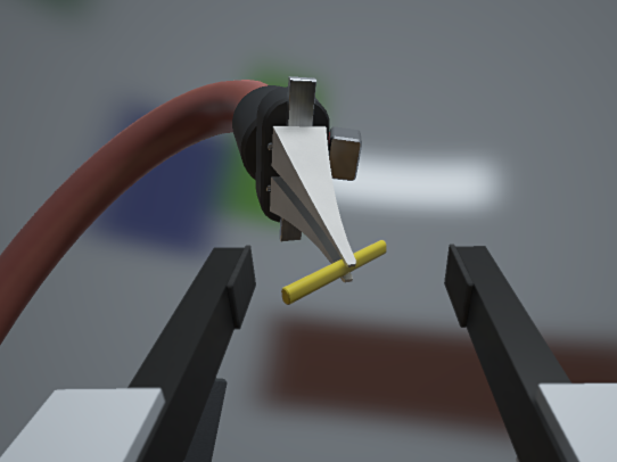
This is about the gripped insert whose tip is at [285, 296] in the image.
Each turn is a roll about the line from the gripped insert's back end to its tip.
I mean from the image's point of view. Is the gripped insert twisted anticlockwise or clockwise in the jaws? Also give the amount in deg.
18° anticlockwise
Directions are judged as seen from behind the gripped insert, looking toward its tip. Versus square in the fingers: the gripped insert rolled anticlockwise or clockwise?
Clockwise
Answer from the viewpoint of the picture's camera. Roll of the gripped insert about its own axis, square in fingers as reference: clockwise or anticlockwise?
Anticlockwise
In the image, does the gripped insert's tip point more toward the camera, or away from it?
Toward
